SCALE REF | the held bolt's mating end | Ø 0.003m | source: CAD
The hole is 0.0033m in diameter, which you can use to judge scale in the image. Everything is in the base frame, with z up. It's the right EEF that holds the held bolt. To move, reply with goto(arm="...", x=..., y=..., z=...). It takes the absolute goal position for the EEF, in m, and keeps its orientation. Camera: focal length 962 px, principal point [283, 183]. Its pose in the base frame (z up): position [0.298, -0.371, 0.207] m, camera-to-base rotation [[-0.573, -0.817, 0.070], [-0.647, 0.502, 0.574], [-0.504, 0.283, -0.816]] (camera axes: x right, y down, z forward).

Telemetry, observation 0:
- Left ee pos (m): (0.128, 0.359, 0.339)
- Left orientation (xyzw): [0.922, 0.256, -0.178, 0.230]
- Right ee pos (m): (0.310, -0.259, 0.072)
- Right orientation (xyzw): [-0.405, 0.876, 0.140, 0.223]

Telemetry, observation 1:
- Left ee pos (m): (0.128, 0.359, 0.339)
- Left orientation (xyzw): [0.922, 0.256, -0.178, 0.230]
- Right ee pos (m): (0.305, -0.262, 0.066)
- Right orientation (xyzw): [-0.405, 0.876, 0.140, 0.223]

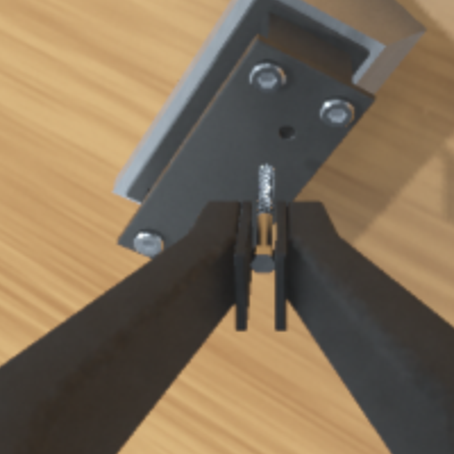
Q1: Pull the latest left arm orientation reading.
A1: [0.922, 0.256, -0.178, 0.230]
